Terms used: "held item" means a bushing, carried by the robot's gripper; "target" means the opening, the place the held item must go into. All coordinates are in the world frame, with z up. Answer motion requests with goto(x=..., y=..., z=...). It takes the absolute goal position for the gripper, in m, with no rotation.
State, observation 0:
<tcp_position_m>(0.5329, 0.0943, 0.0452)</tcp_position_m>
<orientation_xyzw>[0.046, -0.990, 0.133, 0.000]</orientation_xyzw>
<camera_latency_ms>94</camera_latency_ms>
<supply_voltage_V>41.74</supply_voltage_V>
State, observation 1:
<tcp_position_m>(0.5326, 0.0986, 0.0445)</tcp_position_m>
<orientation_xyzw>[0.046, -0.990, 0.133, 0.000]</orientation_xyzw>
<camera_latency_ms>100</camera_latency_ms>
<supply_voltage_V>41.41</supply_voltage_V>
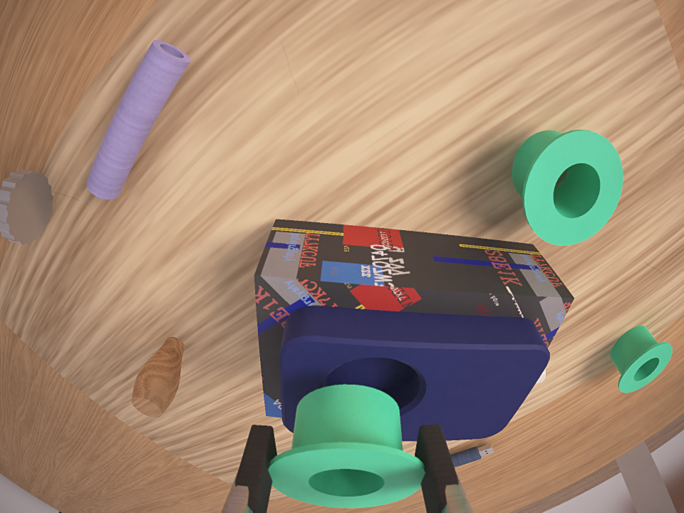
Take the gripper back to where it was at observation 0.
goto(x=0.5329, y=0.0943, z=0.0452)
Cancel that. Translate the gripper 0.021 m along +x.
goto(x=0.5536, y=0.0986, z=0.0445)
